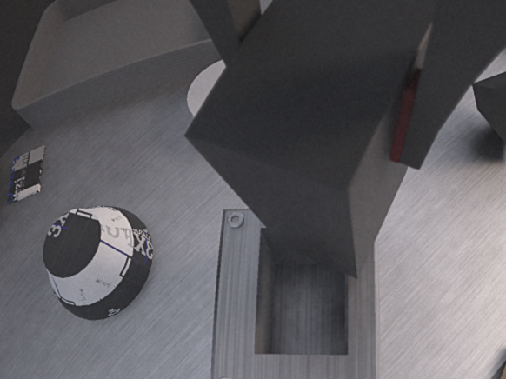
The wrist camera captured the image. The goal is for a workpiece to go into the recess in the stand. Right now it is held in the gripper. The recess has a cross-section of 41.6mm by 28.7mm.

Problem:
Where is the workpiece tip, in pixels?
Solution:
(346, 207)
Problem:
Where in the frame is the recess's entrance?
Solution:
(302, 288)
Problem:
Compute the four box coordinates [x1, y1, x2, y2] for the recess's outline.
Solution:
[254, 227, 348, 355]
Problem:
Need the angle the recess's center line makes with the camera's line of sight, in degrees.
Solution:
16.5
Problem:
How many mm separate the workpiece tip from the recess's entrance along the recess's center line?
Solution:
13.5 mm
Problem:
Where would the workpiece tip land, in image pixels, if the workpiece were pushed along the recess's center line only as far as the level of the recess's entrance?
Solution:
(344, 226)
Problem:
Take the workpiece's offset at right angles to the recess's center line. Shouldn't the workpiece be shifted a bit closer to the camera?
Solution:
Yes
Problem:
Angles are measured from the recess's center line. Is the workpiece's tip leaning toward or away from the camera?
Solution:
It's leaning away from the camera.
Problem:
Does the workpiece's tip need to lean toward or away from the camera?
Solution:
It needs to lean toward the camera.
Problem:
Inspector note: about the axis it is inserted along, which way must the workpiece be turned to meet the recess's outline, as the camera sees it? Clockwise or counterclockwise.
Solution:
counterclockwise
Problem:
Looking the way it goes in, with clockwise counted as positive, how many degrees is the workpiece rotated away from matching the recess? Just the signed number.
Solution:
+24.4
